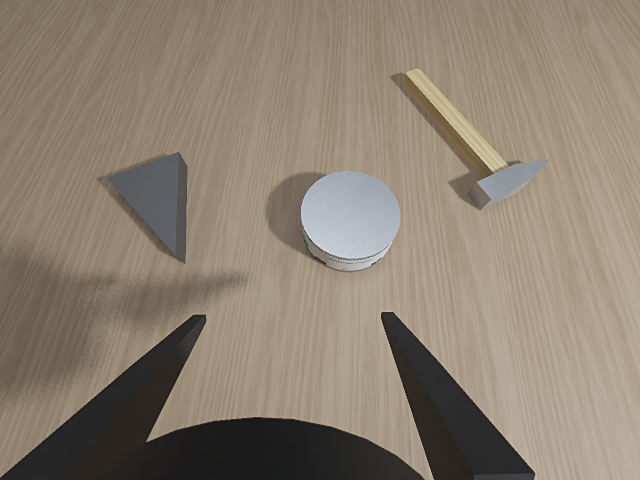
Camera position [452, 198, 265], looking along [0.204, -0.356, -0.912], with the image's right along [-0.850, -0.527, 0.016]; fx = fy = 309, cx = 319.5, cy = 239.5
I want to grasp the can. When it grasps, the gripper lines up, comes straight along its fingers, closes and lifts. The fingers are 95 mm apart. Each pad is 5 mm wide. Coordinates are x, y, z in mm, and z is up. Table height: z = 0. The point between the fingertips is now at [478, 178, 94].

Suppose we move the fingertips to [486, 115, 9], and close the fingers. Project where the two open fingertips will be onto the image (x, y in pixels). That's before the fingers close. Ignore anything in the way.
[278, 268] and [387, 267]

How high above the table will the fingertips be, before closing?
9 mm

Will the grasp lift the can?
No.

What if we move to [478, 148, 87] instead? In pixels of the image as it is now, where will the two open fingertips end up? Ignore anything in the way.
[242, 276] and [401, 275]

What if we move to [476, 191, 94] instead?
[193, 341] and [373, 338]

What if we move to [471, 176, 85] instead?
[223, 323] and [390, 321]

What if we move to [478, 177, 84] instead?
[213, 319] and [378, 317]
